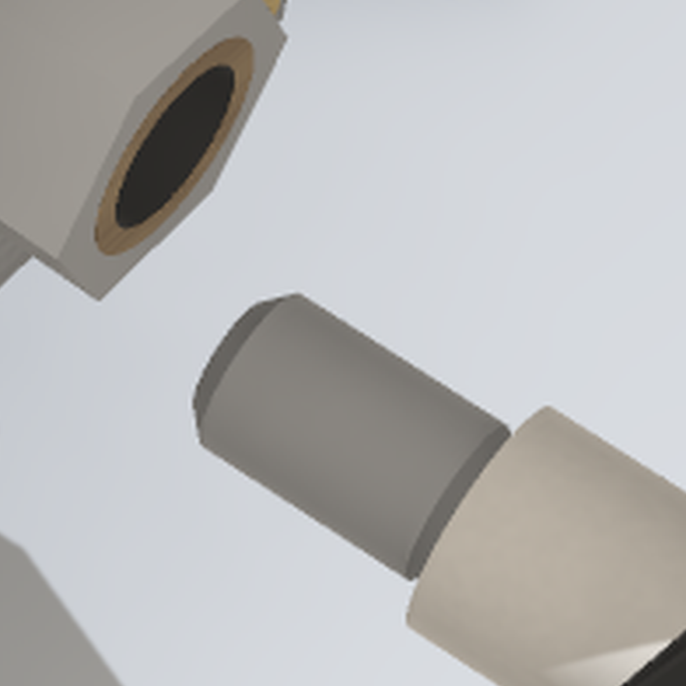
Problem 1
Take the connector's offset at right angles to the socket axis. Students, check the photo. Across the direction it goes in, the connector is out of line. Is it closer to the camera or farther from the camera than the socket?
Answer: Farther
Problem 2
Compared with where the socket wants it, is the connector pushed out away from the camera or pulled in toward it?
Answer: Pushed out
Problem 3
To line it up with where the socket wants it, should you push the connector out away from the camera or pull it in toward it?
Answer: Pull in
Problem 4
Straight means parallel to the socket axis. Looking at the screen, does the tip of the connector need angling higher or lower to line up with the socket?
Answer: Higher
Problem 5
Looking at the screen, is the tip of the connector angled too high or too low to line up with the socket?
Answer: Too low
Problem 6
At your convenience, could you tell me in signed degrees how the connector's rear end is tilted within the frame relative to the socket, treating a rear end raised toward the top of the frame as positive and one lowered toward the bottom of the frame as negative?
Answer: +2°
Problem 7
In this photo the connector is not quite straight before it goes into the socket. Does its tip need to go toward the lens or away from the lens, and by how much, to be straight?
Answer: Away from the lens, 2°
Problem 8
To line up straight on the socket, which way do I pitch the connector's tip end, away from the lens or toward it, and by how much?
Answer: Away from the lens, 2°
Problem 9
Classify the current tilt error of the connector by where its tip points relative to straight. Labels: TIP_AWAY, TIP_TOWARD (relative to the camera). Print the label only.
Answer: TIP_TOWARD
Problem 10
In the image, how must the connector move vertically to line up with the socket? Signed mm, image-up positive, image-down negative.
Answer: +6 mm
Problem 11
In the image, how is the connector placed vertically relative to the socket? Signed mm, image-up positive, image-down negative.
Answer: -6 mm
